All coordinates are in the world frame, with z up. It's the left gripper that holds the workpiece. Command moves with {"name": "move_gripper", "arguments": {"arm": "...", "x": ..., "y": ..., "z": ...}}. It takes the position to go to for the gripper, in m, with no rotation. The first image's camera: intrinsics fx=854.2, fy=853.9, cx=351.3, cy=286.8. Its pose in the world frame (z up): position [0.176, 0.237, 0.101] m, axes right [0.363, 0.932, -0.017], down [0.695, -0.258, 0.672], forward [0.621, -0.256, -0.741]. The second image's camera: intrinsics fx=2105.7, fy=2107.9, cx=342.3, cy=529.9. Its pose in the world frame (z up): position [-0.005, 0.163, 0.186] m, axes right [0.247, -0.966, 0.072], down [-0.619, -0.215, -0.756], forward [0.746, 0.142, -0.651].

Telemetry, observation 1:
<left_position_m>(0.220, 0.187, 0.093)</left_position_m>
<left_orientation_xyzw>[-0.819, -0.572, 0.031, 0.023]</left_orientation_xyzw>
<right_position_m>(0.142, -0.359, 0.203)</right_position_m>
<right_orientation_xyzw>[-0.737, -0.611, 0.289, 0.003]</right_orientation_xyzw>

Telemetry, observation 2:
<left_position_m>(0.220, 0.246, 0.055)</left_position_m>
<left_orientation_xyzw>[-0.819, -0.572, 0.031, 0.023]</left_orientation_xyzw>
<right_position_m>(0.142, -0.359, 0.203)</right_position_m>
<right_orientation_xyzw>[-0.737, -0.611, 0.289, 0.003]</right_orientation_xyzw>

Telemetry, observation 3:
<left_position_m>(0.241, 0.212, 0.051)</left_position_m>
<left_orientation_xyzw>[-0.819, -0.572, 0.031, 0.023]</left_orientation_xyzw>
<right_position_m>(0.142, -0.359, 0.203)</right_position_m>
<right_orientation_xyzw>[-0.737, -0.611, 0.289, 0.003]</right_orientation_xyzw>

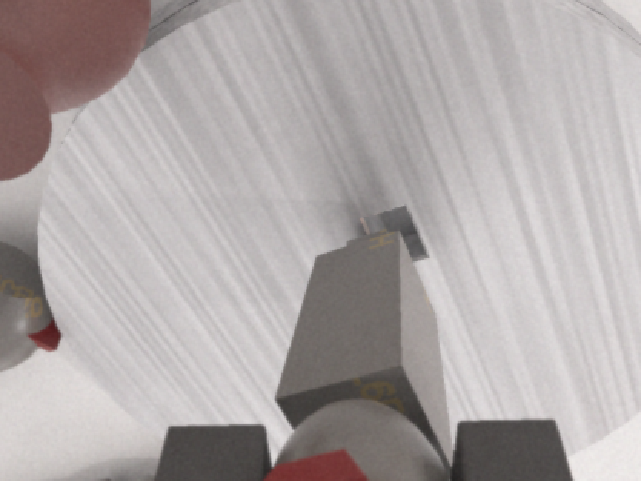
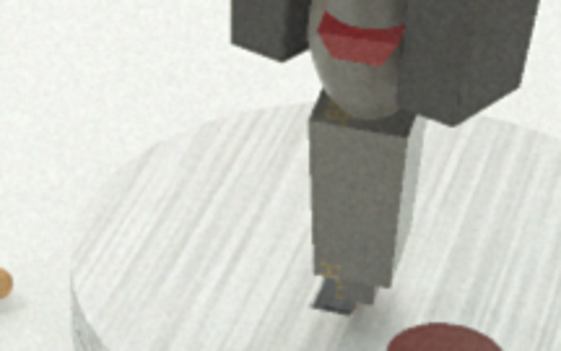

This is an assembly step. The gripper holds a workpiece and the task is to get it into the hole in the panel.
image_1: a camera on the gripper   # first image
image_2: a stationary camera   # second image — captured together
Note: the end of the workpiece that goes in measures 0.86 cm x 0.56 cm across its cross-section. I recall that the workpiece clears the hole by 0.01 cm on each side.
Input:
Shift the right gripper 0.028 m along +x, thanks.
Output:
{"name": "move_gripper", "arguments": {"arm": "right", "x": 0.170, "y": -0.359, "z": 0.203}}

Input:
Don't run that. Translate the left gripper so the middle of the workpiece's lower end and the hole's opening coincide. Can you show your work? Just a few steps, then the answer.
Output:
Now at (0.241, 0.212, 0.051)
Move by (-0.001, 0.003, -0.002)
x: 0.241 - 0.001 = 0.240
y: 0.212 + 0.003 = 0.215
z: 0.051 - 0.002 = 0.049
Answer: {"name": "move_gripper", "arguments": {"arm": "left", "x": 0.240, "y": 0.215, "z": 0.049}}
